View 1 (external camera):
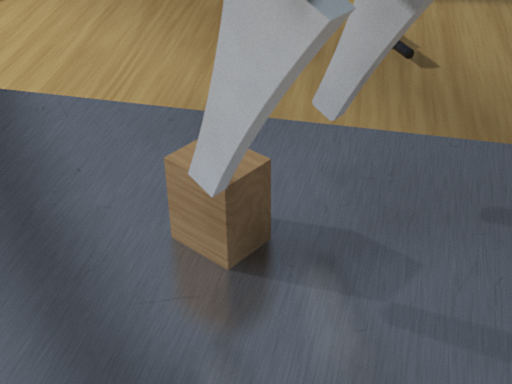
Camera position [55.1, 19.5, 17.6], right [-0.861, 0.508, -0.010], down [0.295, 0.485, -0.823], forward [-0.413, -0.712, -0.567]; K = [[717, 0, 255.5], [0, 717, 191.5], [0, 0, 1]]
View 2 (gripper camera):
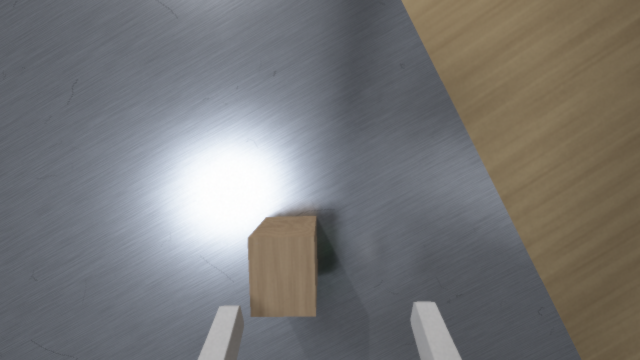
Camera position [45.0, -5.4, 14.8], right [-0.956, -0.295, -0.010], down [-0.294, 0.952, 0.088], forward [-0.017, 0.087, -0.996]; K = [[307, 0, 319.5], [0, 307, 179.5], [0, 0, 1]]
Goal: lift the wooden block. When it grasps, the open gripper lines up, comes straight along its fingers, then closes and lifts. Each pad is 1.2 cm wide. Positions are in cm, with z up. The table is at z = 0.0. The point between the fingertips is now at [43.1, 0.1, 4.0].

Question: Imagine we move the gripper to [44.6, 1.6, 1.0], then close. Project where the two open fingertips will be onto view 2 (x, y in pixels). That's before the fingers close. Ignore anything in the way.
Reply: [221, 301] and [353, 298]

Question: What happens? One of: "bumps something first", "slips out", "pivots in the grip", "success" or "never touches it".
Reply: never touches it

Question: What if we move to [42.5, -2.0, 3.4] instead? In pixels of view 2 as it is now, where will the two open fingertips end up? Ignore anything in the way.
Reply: [277, 258] and [439, 254]

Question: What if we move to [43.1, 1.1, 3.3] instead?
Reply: [240, 327] and [398, 324]

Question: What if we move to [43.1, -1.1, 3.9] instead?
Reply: [252, 281] and [422, 277]
